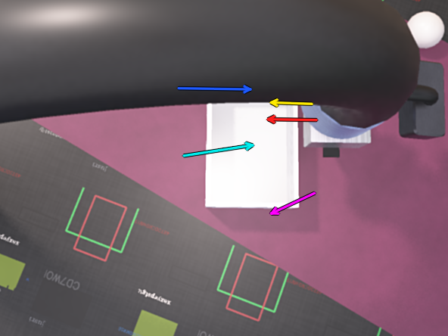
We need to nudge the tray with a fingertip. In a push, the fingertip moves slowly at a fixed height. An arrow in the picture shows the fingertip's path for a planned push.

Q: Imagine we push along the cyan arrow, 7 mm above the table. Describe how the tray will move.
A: It slides along with almost no turn.
